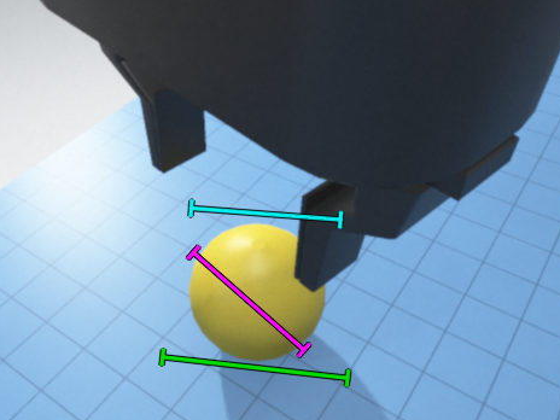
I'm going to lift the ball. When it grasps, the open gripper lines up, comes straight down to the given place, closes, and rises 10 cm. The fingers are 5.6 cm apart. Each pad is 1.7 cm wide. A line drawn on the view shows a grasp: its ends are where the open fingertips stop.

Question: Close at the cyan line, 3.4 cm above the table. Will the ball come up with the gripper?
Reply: No.
